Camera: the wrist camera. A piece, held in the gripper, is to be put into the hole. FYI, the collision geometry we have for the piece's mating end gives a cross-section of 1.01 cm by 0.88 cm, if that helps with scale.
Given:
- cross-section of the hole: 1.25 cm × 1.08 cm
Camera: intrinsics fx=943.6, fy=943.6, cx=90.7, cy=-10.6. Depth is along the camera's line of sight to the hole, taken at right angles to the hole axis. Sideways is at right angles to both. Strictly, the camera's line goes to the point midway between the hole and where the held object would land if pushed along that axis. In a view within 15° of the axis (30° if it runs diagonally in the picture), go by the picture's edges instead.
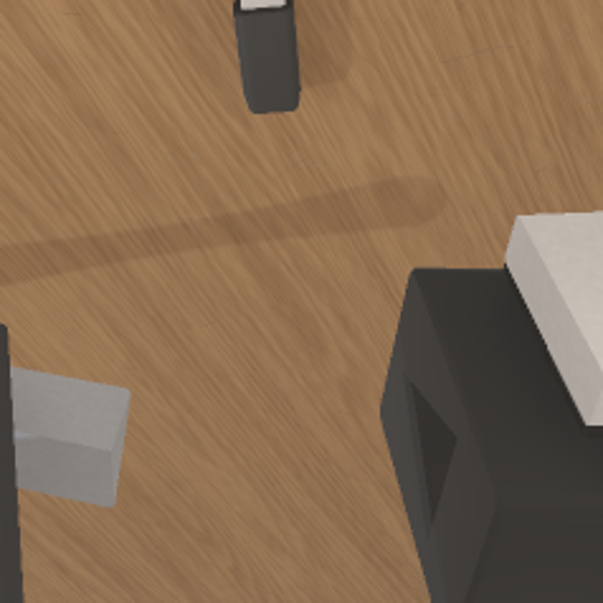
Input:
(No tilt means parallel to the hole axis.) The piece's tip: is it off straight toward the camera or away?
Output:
Toward, by 7.5°.
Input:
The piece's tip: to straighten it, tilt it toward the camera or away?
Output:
Away, by 7.5°.
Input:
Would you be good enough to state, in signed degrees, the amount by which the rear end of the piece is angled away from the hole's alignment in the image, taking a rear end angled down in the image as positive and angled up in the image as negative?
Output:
-9.3°
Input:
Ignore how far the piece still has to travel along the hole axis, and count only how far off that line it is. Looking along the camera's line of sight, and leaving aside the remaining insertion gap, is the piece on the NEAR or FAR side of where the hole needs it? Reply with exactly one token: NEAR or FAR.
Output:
FAR
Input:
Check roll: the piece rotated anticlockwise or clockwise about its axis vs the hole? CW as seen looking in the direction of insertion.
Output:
clockwise
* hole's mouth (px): (427, 448)
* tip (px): (119, 448)
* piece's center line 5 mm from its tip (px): (65, 437)
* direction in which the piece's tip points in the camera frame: [0.97, 0.10, -0.21]
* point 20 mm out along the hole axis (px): (200, 443)
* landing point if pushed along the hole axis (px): (423, 455)
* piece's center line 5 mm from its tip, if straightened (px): (63, 447)
